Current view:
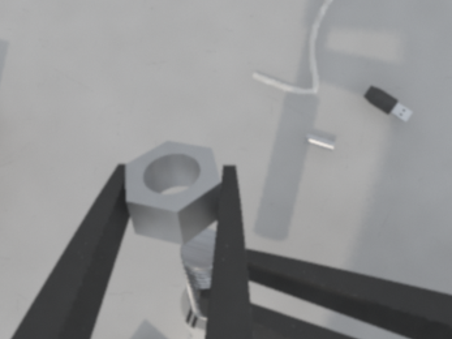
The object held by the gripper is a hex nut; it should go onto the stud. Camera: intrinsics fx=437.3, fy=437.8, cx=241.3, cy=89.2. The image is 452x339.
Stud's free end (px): (203, 247)
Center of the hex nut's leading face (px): (177, 205)
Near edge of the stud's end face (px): (206, 268)
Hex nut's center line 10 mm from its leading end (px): (173, 181)
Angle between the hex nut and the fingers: 86°
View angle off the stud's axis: 30°
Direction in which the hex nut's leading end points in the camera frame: [0.05, 0.84, 0.54]
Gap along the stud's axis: 24 mm
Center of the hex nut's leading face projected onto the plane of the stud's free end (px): (184, 247)
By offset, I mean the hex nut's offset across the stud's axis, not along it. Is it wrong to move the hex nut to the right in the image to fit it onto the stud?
No
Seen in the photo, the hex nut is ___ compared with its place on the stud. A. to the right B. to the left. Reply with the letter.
B
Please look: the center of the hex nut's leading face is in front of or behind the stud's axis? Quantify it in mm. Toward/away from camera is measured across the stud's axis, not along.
Behind, 1 mm
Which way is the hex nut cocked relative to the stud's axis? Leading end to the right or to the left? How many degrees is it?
Right, 1°
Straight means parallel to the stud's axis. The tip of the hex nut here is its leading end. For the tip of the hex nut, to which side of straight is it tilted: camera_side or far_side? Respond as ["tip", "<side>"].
["tip", "camera_side"]
